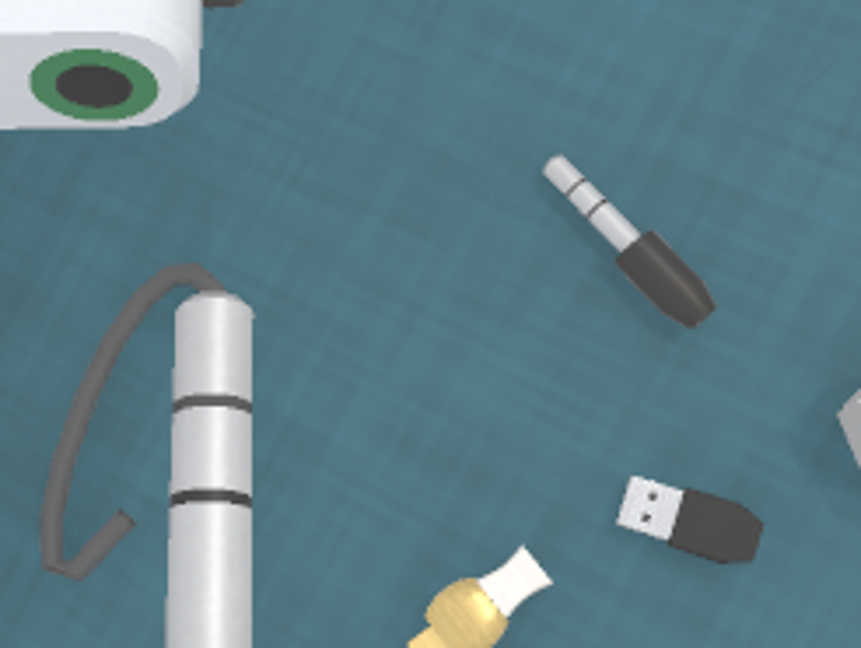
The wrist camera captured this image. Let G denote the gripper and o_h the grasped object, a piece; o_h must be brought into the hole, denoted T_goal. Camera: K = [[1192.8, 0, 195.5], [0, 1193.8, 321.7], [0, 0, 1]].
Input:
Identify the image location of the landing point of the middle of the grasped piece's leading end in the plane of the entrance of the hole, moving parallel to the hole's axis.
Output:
(218, 82)
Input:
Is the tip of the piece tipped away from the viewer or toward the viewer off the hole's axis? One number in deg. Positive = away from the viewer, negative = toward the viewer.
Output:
0
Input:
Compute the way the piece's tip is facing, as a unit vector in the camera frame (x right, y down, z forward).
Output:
[0.02, -0.93, 0.37]
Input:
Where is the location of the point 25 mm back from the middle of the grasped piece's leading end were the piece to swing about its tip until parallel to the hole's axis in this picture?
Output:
(209, 610)
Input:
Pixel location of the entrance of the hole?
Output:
(94, 86)
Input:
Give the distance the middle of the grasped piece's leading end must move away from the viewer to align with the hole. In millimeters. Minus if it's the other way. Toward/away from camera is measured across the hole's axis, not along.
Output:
+1.6
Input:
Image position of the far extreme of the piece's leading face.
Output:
(212, 312)
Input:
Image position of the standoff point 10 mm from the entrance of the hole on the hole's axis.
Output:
(88, 184)
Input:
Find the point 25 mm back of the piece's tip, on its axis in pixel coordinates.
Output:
(209, 610)
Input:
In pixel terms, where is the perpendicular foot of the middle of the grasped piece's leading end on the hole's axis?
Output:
(80, 304)
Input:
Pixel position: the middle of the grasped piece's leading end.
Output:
(214, 302)
